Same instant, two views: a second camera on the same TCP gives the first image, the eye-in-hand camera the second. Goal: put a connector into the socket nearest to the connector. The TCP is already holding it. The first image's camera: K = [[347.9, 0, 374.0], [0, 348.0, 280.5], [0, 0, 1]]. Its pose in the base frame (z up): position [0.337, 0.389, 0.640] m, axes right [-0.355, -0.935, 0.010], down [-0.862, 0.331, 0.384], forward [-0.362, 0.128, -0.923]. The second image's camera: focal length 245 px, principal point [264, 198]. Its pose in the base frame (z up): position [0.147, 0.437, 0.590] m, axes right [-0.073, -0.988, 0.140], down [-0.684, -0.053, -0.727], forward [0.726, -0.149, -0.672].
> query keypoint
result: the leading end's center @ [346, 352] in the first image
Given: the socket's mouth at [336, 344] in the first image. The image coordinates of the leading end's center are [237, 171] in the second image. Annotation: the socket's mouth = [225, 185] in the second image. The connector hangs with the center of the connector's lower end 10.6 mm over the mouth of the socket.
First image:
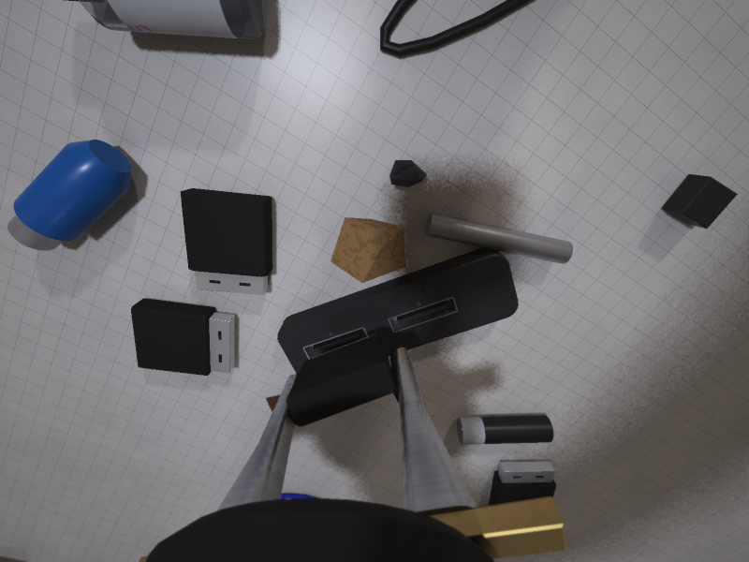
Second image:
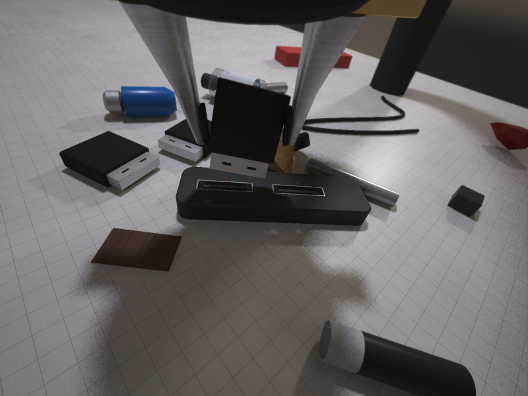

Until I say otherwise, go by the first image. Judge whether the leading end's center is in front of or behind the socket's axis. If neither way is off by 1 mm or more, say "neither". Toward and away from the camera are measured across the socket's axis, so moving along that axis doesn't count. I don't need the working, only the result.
In front
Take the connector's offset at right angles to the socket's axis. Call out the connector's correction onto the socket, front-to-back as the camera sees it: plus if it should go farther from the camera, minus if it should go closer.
+3.4 mm
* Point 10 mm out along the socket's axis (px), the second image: [225, 172]
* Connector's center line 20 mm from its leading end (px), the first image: [344, 368]
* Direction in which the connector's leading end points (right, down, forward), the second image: [-0.24, 0.86, 0.45]
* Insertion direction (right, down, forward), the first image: [-0.01, -0.38, 0.92]
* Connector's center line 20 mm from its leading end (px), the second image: [244, 136]
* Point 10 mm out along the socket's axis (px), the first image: [334, 356]
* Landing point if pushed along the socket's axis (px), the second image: [236, 186]
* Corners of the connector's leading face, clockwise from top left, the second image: [210, 164], [263, 174], [264, 179], [209, 169]
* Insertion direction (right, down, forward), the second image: [-0.14, 0.73, 0.67]
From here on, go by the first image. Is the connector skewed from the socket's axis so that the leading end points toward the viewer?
No
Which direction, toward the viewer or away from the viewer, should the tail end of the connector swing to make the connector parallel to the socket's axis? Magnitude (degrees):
Away, 16°
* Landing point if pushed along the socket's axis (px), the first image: [348, 339]
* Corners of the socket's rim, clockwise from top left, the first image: [304, 348], [363, 328], [368, 340], [310, 359]
